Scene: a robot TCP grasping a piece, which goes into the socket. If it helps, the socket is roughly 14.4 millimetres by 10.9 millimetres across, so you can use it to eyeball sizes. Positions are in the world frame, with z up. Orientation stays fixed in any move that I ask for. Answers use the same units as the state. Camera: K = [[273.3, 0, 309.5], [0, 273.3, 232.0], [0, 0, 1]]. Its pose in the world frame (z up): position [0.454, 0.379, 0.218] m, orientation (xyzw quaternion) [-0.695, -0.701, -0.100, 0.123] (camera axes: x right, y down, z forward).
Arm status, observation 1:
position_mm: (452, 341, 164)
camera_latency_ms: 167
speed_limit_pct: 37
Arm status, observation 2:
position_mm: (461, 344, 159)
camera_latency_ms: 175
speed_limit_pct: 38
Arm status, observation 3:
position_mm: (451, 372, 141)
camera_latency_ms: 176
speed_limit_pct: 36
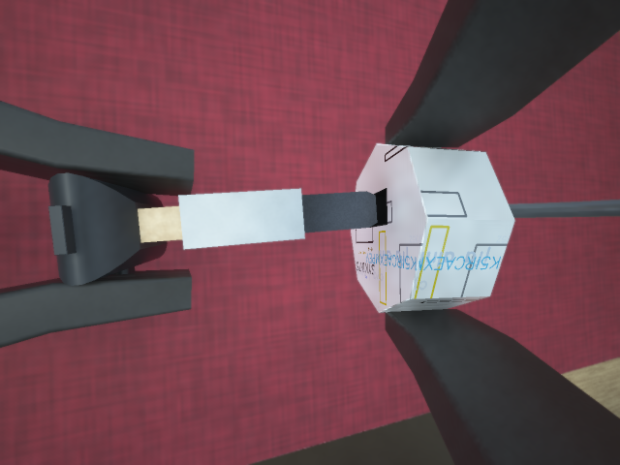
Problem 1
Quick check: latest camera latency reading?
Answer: 176 ms

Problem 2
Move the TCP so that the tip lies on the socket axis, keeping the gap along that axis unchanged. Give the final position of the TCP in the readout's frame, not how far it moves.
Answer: (450, 373, 134)
